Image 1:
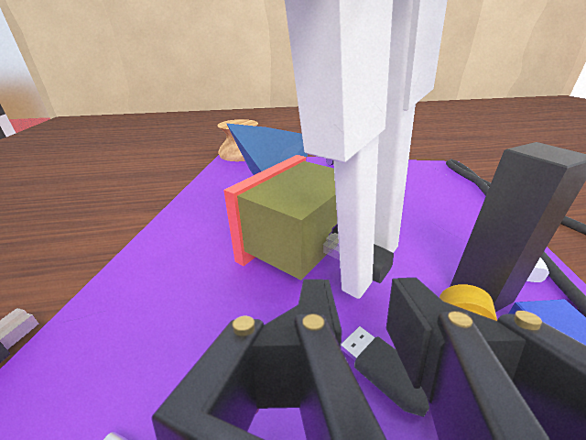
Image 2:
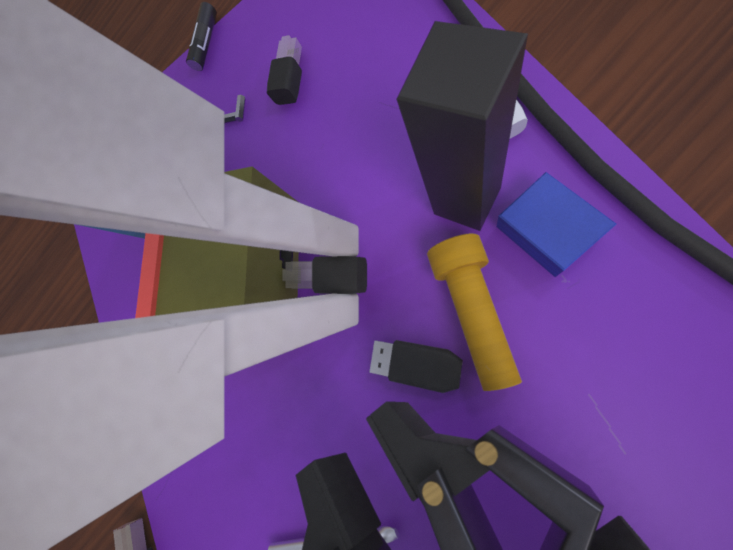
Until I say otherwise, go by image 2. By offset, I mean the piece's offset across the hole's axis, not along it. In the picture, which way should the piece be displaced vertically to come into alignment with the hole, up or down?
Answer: Up
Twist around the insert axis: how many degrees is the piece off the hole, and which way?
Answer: 10.3°, counterclockwise
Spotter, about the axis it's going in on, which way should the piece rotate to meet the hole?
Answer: Clockwise
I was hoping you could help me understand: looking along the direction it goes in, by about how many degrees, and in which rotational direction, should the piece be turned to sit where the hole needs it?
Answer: 10.3° clockwise
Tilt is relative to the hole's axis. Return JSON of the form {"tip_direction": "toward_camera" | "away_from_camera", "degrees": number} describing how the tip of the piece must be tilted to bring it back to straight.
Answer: {"tip_direction": "toward_camera", "degrees": 2.5}
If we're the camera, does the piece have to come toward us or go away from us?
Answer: away from us
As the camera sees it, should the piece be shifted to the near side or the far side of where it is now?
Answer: the far side
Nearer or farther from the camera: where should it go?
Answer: farther
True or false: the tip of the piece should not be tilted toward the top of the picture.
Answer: True
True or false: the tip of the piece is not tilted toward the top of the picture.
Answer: False
